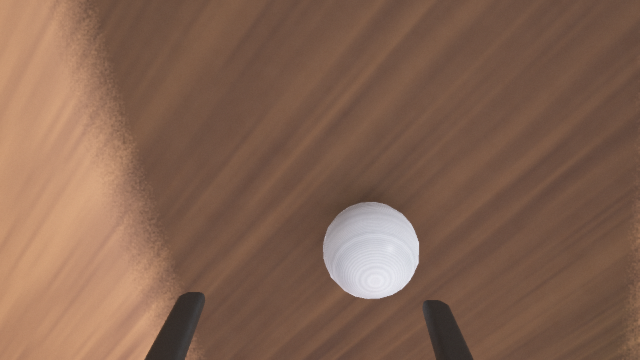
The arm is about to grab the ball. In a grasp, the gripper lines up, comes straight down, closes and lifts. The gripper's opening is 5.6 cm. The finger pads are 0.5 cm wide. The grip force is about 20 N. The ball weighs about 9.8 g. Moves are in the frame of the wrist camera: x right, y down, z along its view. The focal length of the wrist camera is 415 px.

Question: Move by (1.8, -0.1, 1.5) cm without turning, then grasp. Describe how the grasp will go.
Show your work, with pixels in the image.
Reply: Open fingertips: (279, 281) and (470, 288)
Their height above the table: 3.4 cm
Way in: clear.
Between the pads: nothing. They close 0.2 cm short of it.
Answer: The fingers miss it, and close on air.
